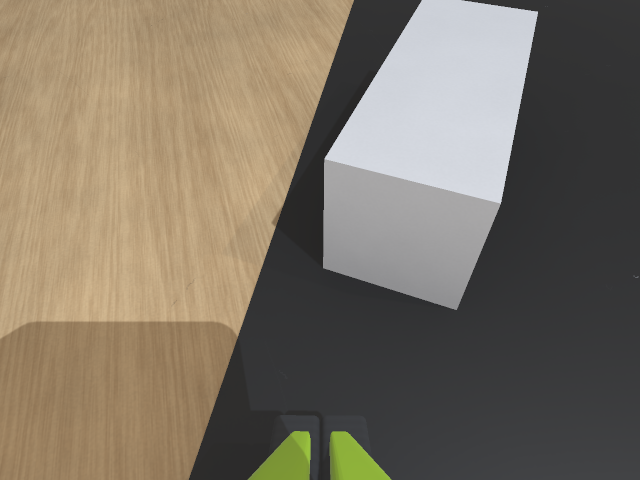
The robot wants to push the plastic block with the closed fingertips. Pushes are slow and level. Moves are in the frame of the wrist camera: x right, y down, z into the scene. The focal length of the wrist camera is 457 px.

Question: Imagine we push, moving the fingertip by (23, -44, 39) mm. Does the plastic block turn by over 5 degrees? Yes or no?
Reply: No
